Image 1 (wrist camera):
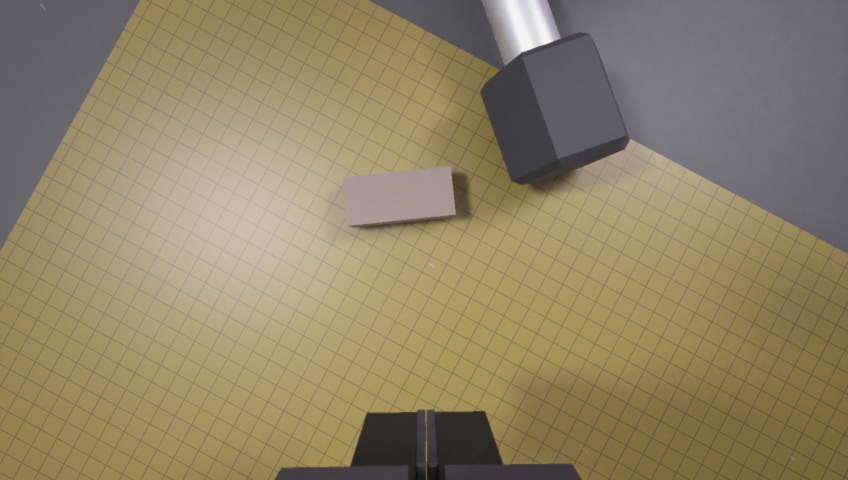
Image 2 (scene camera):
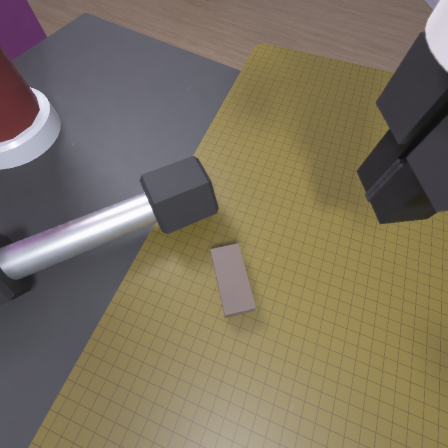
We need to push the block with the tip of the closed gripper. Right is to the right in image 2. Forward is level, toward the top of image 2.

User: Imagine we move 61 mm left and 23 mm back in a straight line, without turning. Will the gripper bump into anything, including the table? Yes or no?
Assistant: No
